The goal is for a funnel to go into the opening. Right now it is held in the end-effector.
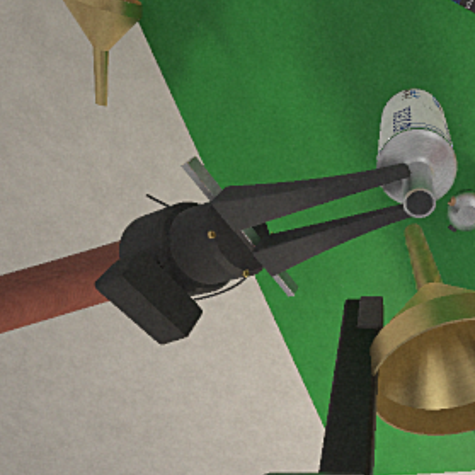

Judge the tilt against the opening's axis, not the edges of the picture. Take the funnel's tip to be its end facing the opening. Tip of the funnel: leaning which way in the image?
Left

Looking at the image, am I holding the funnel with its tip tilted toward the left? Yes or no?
Yes

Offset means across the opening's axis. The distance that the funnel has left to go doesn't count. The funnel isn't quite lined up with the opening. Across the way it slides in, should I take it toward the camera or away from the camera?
toward

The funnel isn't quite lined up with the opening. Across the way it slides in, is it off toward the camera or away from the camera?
away

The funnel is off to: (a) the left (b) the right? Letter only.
a

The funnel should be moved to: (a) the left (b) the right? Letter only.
b
